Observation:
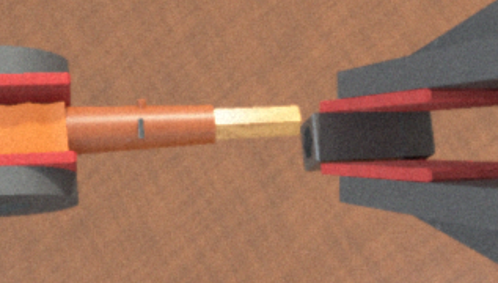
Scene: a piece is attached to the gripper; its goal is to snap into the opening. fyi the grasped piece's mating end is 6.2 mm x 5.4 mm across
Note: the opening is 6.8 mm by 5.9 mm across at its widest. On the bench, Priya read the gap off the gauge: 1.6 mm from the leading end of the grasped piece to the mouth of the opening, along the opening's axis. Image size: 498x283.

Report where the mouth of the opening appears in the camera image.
x=307, y=142

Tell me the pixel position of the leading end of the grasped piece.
x=297, y=120

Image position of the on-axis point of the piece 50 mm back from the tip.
x=18, y=133

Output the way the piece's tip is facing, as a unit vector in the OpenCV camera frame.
[0.96, -0.08, 0.27]

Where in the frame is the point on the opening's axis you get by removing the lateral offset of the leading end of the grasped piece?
x=299, y=143

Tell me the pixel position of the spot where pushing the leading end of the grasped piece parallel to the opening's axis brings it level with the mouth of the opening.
x=305, y=120

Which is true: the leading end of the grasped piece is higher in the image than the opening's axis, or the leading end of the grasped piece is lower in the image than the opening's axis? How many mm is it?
higher, 4 mm

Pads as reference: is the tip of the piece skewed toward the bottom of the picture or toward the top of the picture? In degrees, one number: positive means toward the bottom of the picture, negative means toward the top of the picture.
0

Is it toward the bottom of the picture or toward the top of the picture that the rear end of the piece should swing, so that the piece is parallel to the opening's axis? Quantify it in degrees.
0°

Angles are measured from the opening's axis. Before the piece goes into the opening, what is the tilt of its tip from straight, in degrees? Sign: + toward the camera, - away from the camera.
+2°
